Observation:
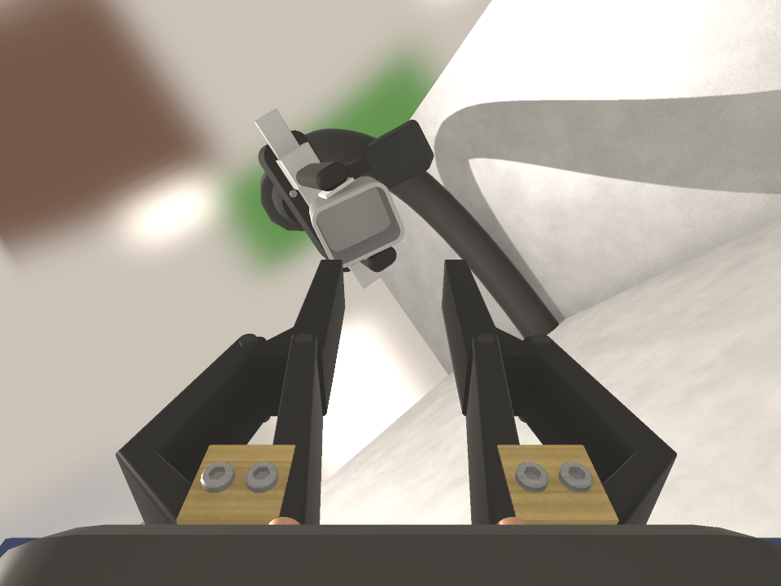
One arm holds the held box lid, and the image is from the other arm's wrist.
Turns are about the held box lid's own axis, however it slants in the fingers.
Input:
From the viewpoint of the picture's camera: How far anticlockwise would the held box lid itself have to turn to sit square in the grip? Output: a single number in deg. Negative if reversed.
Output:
7
